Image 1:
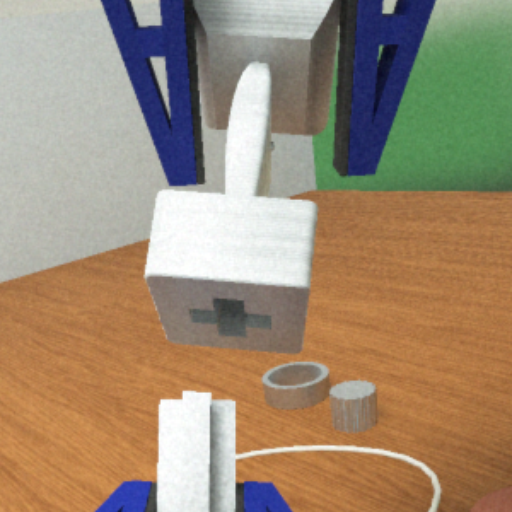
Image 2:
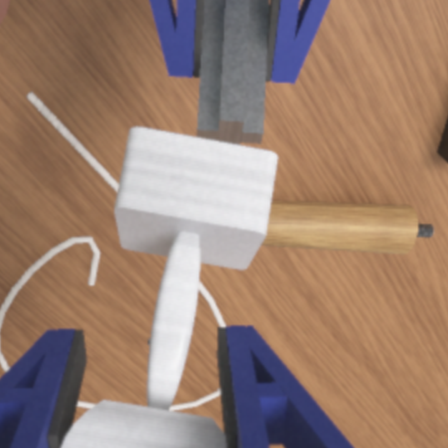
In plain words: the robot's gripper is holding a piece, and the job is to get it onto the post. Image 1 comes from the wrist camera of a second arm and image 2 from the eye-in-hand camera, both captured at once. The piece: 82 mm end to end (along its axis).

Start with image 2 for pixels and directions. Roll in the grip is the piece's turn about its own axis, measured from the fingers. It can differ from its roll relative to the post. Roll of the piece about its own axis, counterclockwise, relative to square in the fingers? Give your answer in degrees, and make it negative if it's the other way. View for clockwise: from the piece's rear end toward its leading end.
-3.1

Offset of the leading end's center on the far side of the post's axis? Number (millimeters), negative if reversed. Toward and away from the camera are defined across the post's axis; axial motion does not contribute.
-9.9

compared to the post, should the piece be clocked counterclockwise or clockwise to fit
counterclockwise

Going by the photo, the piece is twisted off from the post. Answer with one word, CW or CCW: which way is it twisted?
CW

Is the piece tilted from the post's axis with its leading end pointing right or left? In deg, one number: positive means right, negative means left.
6.3
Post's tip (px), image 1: (198, 404)
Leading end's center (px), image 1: (230, 318)
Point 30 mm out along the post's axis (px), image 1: (201, 244)
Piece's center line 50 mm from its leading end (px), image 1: (264, 51)
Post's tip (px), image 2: (229, 136)
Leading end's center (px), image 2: (199, 168)
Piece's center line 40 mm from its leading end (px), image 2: (160, 394)
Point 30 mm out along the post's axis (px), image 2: (222, 288)
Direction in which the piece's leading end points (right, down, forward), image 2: [0.16, -0.97, 0.15]
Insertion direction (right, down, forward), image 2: [0.05, -0.99, 0.16]
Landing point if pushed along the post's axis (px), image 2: (202, 109)
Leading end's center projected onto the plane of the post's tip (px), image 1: (229, 384)
